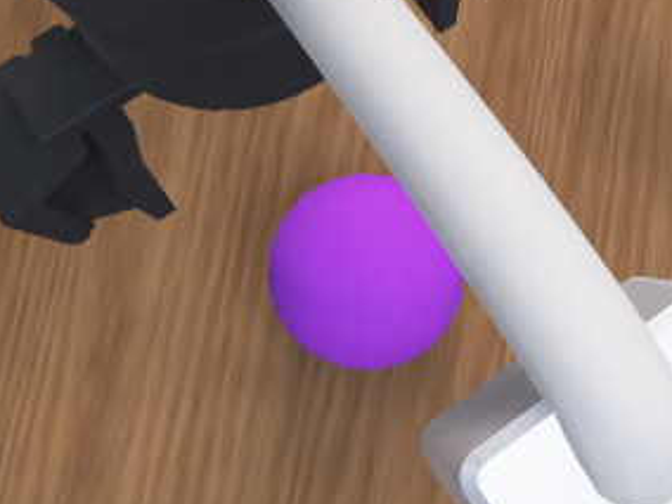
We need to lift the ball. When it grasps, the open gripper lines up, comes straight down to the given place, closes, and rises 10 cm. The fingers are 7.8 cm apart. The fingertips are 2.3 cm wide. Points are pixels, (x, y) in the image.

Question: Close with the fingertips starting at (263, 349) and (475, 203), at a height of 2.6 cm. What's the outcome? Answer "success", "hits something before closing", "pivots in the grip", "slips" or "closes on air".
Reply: success
